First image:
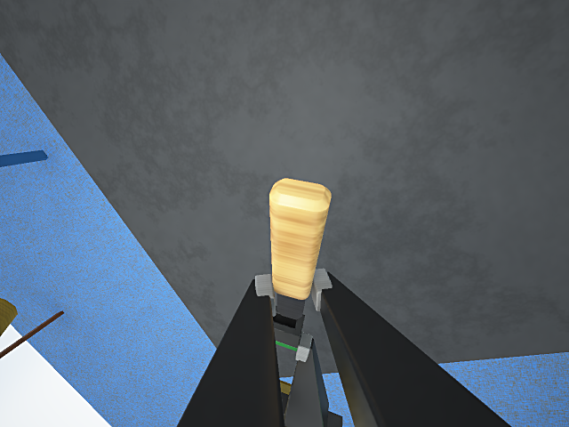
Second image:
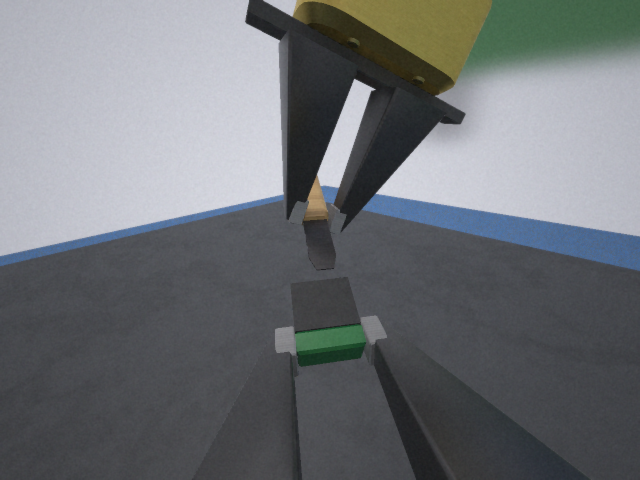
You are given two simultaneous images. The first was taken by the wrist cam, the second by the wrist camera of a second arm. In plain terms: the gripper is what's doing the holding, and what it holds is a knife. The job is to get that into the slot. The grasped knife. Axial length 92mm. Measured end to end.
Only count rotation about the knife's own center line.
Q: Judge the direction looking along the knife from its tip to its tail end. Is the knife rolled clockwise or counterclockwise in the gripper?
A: Counterclockwise
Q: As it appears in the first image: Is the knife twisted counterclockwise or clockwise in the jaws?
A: Clockwise
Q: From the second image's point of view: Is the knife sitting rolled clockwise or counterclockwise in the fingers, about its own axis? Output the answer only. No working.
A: Counterclockwise
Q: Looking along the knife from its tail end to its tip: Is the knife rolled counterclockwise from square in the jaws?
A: No
